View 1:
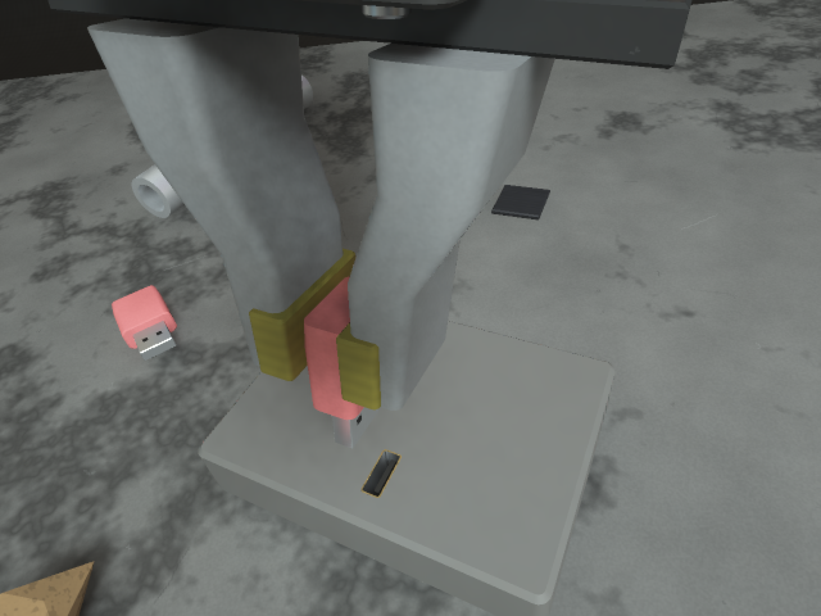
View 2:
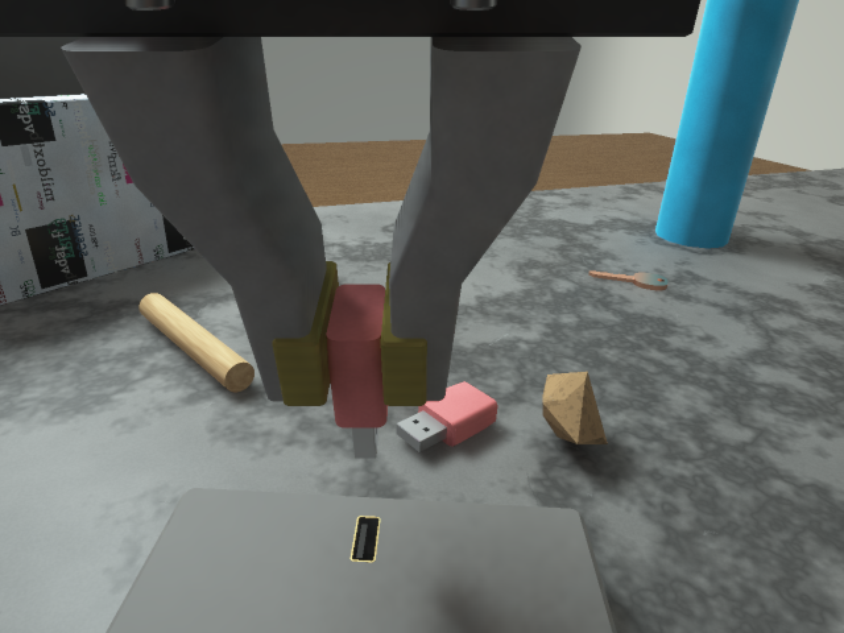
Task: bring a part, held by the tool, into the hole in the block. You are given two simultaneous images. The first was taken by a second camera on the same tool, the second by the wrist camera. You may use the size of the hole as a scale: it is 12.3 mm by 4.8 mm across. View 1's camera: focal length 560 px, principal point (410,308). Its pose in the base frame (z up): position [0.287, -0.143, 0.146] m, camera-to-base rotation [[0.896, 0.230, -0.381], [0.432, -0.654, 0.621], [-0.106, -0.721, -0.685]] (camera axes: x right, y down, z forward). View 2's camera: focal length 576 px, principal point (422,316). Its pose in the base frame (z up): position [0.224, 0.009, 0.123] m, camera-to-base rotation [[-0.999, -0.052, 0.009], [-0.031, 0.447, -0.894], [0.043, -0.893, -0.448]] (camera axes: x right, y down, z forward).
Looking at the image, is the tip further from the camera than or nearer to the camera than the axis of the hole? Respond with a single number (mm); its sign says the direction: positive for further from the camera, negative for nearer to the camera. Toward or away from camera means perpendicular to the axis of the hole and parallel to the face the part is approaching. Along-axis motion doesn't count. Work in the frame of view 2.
4
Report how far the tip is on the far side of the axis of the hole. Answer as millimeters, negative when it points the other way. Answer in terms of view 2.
4
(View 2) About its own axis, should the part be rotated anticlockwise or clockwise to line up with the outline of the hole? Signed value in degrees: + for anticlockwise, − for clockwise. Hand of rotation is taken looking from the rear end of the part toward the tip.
-2.0
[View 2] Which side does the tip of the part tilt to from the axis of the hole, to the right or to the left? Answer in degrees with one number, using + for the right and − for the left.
3.2
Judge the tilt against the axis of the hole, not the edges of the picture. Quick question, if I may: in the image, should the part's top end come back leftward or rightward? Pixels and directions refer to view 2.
It should come back 3.2° rightward.
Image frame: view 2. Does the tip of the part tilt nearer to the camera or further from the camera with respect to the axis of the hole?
Further
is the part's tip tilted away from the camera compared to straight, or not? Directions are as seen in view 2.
yes
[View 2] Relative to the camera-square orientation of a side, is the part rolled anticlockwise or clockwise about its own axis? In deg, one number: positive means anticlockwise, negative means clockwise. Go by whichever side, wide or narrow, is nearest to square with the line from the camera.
-7.8
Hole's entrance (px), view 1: (381,472)
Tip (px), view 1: (357,426)
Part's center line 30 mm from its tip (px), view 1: (348,316)
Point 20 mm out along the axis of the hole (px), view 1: (369,427)
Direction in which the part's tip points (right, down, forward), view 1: [0.00, 0.81, 0.59]
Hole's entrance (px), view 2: (366,538)
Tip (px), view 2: (367,437)
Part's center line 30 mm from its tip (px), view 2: (358,324)
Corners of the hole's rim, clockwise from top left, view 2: (358,517), (379,518), (373,561), (351,559)
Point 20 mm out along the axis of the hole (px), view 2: (365,470)
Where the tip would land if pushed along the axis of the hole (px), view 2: (367,525)
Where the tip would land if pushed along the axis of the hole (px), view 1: (374,485)
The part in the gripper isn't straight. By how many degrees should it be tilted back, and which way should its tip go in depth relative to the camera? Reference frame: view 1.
5.6°, tip away from the camera
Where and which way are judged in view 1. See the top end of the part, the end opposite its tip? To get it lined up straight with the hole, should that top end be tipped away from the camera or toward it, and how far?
Toward the camera, 5.6 degrees.
